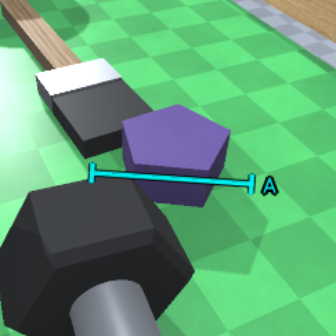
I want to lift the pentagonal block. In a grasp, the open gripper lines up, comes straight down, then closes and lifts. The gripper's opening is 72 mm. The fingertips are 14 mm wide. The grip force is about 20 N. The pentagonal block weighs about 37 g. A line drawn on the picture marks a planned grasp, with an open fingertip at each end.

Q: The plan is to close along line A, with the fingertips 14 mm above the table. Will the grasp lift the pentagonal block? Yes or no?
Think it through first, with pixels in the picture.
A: Open fingertips: (92, 172) and (251, 183)
Way in: clear.
The fingers overlap it by 9 mm from their tips.
Width at the pads: 38 mm
Once gripped, the pads press on it about 20° from head-on.
Weight: about 37 g
Center of mass: (173, 155), 19 mm horizontally from the middle of where it's gripped
The pads can hold that.
Answer: Yes
